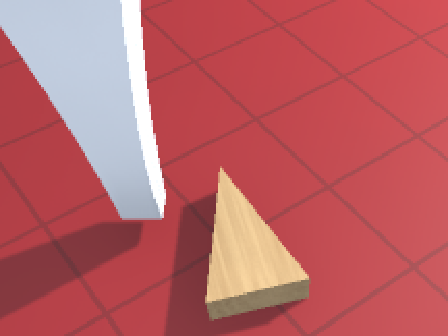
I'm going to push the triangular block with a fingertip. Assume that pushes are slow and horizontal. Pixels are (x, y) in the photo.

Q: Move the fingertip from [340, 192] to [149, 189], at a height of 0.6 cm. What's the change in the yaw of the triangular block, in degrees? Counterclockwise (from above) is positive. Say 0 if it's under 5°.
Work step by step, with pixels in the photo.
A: In the photo, it goes mostly left.
The center of mass is at [245, 255].
The push's line passes above the center of mass.
Pushing left, above the center of mass, turns it counterclockwise.
Answer: 31
